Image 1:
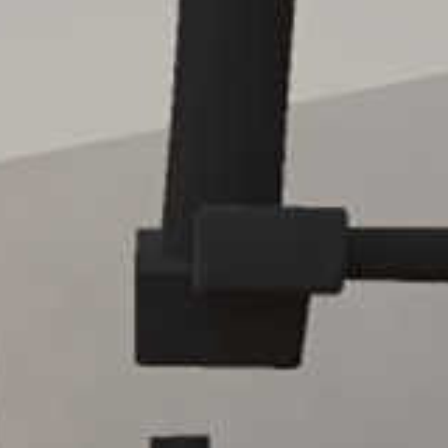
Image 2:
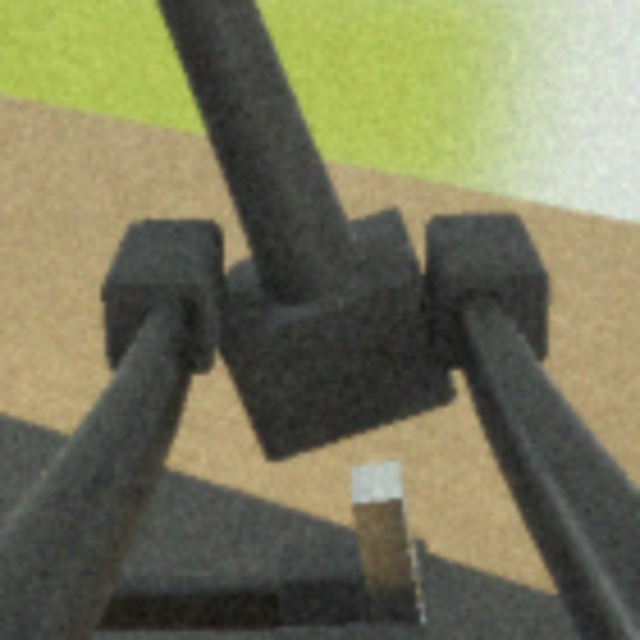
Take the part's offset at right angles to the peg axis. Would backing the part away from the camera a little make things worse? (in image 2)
No
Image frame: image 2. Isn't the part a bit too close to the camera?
Yes
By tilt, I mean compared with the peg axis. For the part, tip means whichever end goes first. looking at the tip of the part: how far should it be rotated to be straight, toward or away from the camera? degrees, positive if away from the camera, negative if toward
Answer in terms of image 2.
-3°
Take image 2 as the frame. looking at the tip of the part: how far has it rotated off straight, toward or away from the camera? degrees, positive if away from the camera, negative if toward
+3°
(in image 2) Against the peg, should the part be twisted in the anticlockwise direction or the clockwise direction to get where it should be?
clockwise
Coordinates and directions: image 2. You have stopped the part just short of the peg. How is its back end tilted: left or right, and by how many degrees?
Left, 11°
